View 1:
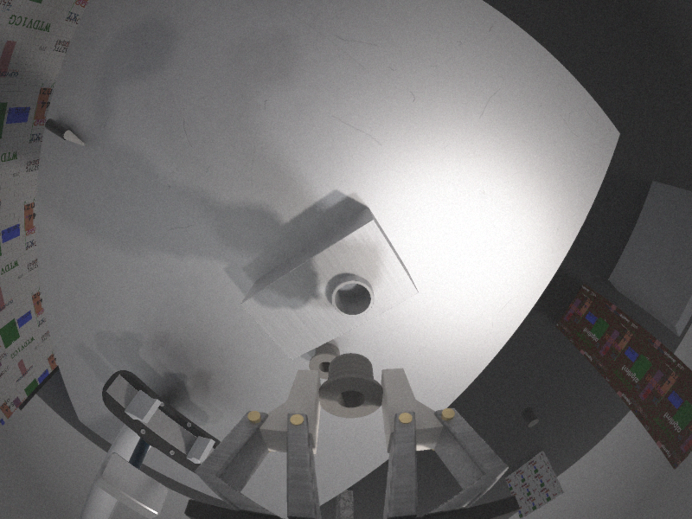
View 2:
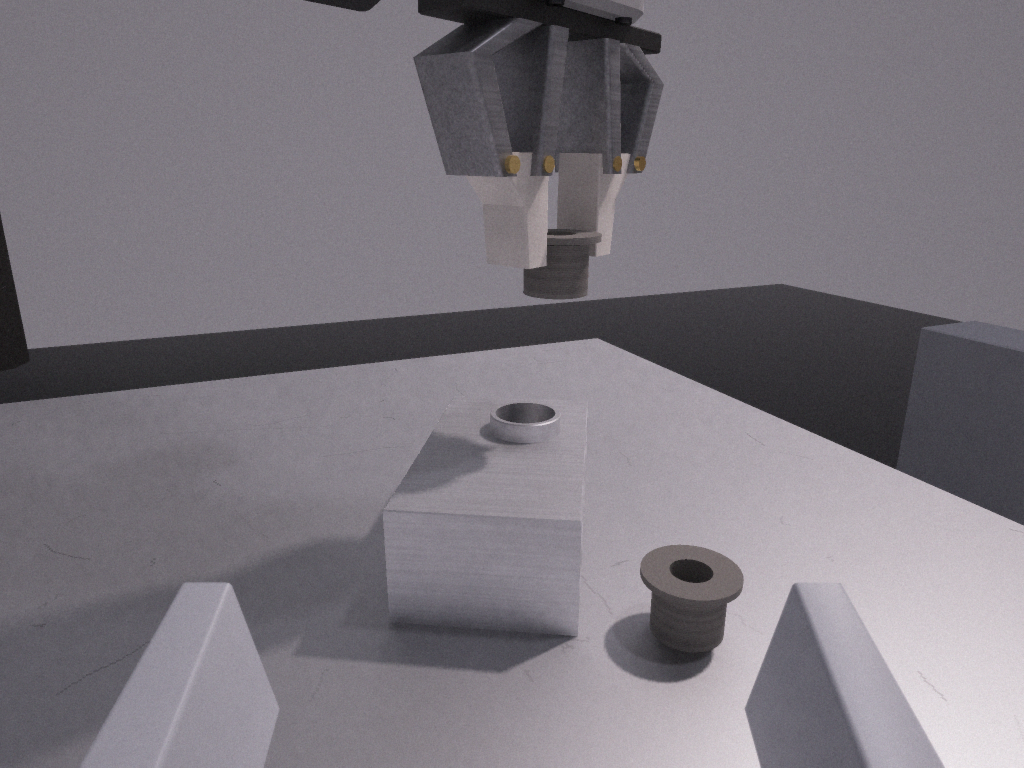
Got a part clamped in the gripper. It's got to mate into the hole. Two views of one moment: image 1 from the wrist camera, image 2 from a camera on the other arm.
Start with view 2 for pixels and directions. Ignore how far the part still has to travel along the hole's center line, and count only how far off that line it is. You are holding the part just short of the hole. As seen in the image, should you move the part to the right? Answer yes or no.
No
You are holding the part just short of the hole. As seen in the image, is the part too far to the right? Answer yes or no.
Yes
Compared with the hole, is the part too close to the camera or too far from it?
Too close
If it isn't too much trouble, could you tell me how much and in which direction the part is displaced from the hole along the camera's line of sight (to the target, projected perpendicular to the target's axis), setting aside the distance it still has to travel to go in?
9.2 mm toward the camera
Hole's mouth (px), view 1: (352, 299)
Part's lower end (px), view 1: (350, 369)
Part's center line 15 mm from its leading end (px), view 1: (350, 393)
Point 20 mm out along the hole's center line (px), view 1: (353, 318)
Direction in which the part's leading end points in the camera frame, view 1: [0.00, -0.37, 0.93]
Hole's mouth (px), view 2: (525, 412)
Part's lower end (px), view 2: (555, 293)
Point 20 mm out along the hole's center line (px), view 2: (525, 356)
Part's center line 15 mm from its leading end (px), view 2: (556, 244)
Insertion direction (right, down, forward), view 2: [0.00, 0.95, 0.30]
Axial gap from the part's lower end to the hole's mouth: 43.4 mm
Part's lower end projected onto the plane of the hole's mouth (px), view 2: (553, 422)
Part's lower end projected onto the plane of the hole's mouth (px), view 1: (350, 318)
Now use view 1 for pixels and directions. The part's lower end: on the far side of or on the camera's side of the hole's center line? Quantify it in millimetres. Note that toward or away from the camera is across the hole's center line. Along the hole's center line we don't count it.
Far side, 13.0 mm
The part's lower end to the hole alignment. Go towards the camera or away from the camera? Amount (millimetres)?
Towards, 13.0 mm
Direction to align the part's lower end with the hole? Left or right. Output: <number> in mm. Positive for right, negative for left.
1.8
